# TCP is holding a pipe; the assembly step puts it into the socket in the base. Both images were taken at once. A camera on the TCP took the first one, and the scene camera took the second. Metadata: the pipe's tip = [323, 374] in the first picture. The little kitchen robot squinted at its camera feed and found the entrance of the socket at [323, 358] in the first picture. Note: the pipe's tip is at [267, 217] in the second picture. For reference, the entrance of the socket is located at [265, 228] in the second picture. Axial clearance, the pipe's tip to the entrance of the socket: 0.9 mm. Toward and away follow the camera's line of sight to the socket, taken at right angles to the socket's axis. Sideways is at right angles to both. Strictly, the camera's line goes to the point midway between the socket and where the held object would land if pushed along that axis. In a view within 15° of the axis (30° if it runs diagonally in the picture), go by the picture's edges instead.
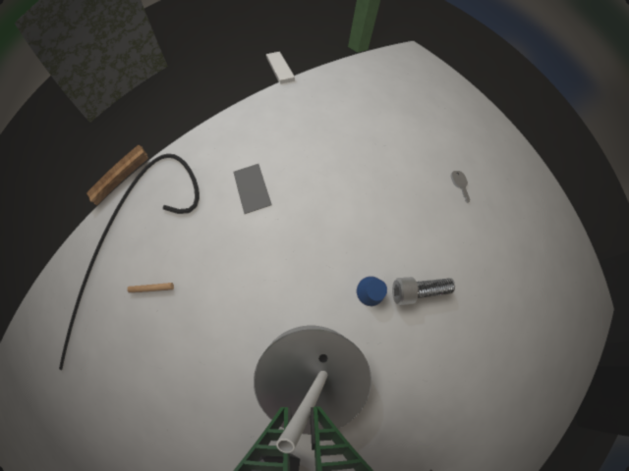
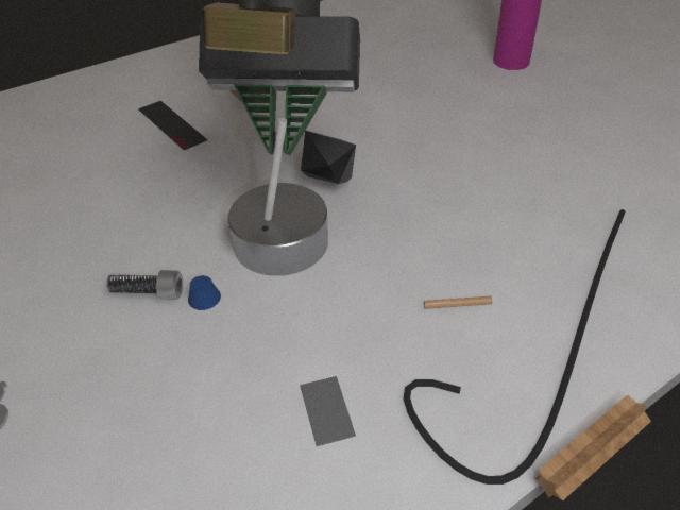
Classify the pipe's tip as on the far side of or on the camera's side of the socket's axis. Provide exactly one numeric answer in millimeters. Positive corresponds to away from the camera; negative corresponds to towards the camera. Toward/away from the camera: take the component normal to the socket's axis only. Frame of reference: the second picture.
12.3
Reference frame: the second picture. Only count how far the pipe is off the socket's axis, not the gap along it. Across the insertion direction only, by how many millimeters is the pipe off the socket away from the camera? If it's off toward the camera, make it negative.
+12.3 mm
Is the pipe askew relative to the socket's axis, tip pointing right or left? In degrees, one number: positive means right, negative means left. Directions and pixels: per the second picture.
-12
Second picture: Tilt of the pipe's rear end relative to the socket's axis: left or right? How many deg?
right, 12°
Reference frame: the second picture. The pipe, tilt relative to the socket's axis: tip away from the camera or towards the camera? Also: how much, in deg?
away, 4°
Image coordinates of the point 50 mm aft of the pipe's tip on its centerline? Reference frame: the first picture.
[311, 398]
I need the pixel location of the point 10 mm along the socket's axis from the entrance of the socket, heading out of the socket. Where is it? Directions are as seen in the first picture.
[324, 361]
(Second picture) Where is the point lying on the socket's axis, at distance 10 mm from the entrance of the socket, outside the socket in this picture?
[264, 219]
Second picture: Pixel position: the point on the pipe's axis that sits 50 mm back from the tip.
[274, 173]
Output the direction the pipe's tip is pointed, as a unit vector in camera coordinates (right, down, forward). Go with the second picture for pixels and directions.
[-0.20, 0.69, 0.70]
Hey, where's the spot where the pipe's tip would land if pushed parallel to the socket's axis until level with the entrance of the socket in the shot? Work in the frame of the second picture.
[268, 218]
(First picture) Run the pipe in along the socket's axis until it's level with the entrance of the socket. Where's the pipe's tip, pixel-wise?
[322, 374]
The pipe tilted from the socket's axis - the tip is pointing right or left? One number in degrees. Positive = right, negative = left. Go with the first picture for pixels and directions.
12
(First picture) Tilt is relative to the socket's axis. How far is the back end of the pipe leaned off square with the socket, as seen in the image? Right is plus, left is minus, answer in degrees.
-12°
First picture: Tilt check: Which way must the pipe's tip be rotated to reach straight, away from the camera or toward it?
The tip must be rotated 5° toward the camera.
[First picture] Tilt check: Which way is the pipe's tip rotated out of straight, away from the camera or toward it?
The tip is rotated 5° away from the camera.
